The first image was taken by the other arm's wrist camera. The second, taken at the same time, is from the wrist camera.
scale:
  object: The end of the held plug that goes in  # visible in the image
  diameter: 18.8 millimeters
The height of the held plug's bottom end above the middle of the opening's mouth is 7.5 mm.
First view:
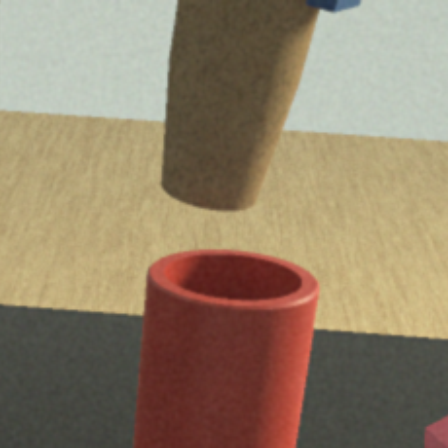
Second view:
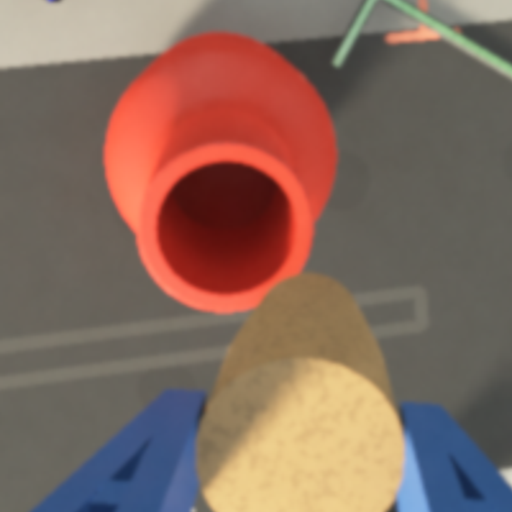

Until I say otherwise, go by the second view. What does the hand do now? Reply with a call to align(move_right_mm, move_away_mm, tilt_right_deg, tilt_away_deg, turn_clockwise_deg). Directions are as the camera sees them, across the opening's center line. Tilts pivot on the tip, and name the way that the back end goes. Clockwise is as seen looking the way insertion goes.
align(-8.6, -13.3, 7, 2, 0)
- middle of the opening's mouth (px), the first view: (233, 276)
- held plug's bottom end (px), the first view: (208, 192)
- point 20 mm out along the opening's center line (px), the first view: (250, 131)
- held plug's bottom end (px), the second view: (307, 323)
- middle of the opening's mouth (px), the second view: (226, 228)
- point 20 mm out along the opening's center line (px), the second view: (229, 273)
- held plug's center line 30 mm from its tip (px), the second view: (301, 428)
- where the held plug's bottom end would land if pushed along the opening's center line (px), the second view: (302, 304)
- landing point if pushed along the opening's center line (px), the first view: (203, 241)

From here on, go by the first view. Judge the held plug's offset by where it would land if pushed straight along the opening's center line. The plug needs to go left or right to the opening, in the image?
Right

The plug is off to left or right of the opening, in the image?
Left
